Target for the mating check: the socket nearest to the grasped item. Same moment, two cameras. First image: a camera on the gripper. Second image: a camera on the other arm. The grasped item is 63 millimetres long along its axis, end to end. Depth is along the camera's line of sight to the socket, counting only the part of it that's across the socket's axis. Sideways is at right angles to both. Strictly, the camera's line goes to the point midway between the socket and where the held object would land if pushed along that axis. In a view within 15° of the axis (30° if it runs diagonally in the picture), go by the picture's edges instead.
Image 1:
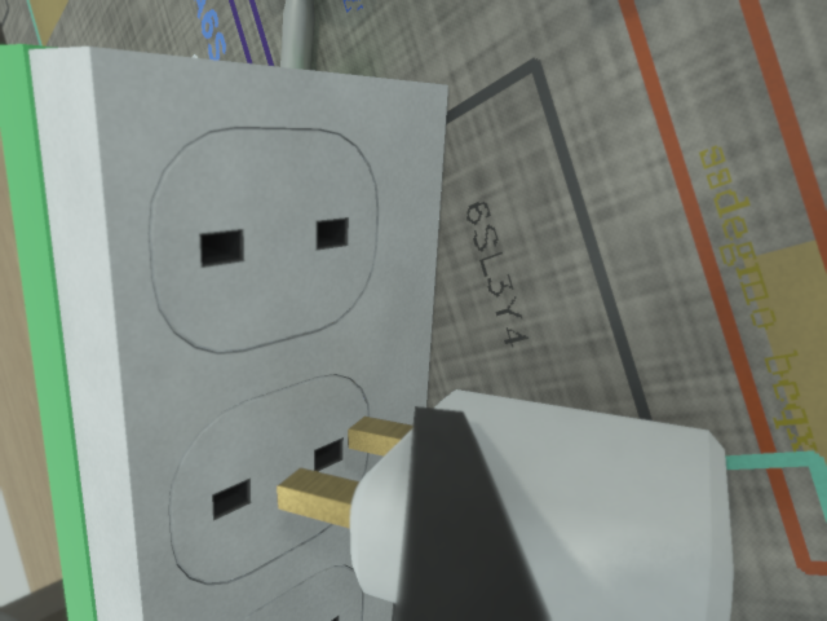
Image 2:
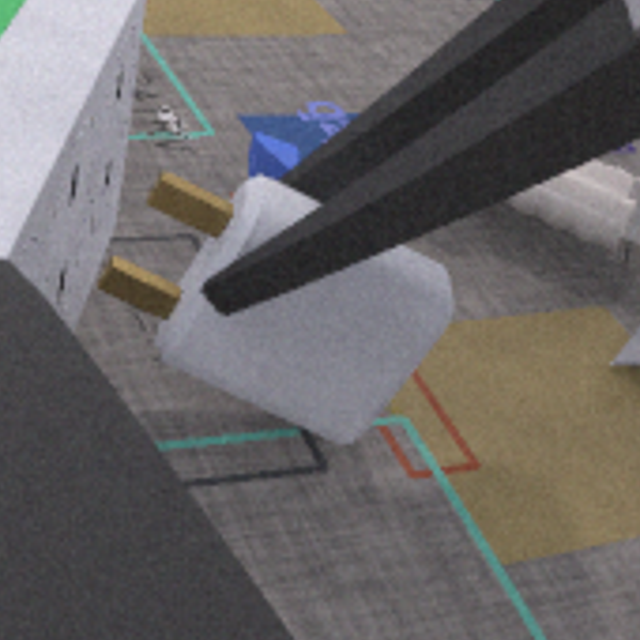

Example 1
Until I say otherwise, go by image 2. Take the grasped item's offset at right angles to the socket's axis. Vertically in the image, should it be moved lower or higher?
Lower

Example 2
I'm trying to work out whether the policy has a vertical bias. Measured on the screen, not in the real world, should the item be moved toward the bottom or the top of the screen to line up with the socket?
Bottom

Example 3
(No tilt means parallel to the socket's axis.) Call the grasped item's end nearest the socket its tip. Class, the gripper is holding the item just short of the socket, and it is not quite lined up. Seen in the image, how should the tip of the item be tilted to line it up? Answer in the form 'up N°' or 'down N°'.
down 13.4°

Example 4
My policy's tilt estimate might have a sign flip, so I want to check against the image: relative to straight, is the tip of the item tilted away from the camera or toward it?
The tip is tilted toward the camera.

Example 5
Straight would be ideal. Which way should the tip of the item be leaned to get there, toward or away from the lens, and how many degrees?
Away from the lens, 13.8°

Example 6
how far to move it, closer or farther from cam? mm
closer, 7.5 mm
